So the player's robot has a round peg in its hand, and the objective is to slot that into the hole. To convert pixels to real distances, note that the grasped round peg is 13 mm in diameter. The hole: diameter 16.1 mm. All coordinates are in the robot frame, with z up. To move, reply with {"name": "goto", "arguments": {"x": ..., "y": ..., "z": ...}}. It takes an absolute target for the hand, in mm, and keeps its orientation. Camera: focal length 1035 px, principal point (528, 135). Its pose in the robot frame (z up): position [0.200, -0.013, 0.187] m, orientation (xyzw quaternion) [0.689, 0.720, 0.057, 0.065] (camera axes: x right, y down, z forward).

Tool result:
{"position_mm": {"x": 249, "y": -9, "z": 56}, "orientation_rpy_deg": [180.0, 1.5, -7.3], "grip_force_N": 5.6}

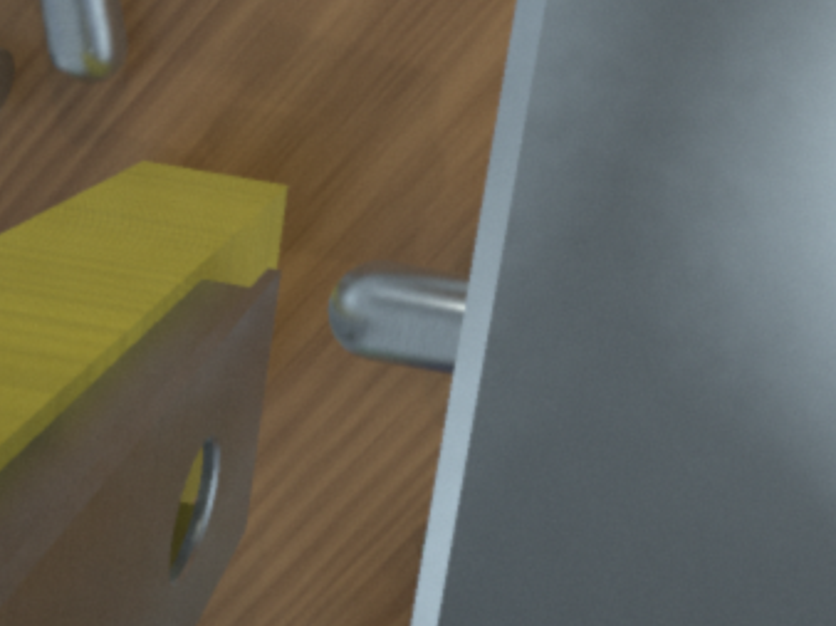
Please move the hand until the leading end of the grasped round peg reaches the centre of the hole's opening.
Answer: {"name": "goto", "arguments": {"x": 270, "y": -22, "z": 70}}
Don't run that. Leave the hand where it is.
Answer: {"name": "goto", "arguments": {"x": 249, "y": -9, "z": 56}}
